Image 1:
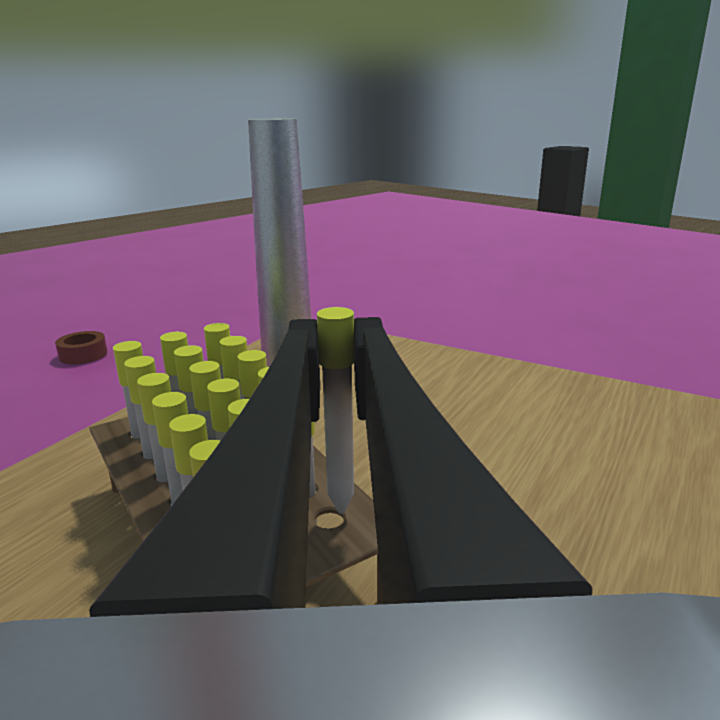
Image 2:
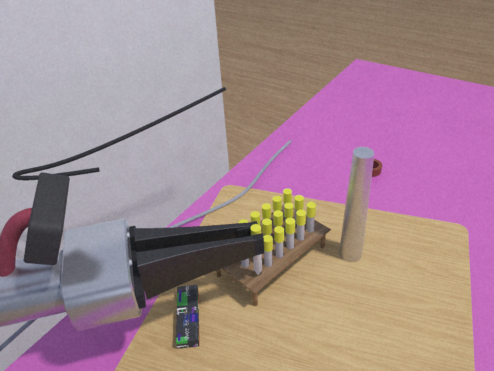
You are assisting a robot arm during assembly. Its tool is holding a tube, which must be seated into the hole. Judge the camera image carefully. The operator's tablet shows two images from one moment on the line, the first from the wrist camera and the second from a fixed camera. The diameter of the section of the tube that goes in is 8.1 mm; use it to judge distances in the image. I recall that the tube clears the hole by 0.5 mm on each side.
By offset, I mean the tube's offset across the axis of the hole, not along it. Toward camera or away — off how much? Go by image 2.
3.6 mm toward the camera.
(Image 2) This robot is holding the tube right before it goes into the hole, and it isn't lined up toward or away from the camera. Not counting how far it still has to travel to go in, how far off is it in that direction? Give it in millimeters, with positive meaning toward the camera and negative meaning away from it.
+3.6 mm
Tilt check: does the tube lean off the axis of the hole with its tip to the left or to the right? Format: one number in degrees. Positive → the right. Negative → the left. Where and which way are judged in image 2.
0
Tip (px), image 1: [341, 511]
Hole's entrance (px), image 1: [329, 517]
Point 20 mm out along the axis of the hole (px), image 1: [326, 461]
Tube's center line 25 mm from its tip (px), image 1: [339, 440]
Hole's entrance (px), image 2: [256, 272]
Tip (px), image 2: [258, 274]
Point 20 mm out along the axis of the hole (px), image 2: [256, 258]
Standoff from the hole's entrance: 1.4 mm
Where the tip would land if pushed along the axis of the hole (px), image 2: [258, 275]
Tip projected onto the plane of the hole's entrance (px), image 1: [341, 515]
